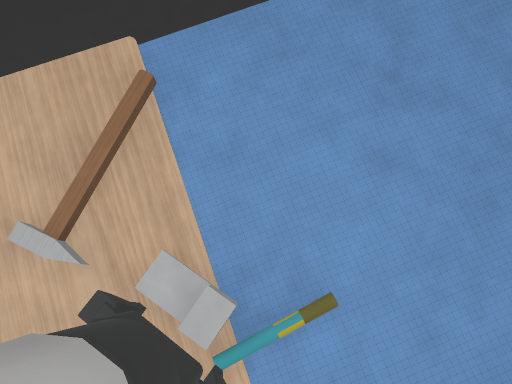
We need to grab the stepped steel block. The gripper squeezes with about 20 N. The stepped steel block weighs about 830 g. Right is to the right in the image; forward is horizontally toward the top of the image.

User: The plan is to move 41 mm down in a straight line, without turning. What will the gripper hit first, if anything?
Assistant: Nothing
